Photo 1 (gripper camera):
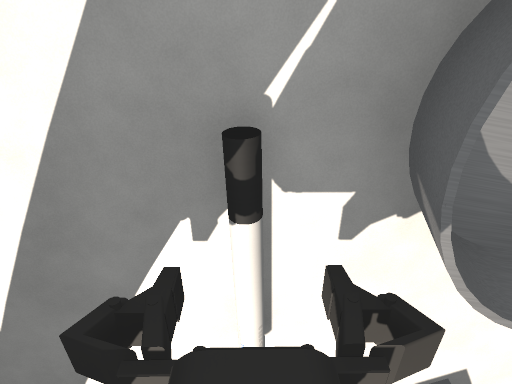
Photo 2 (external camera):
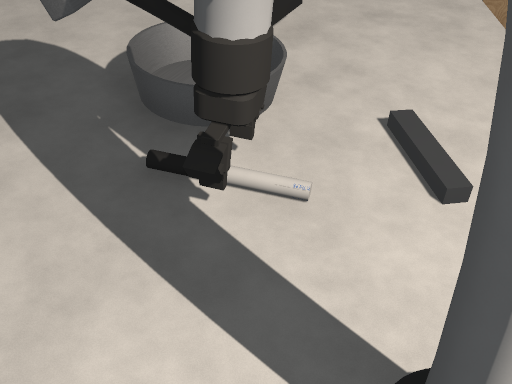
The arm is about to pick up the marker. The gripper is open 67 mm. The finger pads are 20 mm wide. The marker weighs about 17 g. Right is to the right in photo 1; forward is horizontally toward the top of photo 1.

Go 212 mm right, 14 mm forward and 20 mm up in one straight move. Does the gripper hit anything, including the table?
Yes
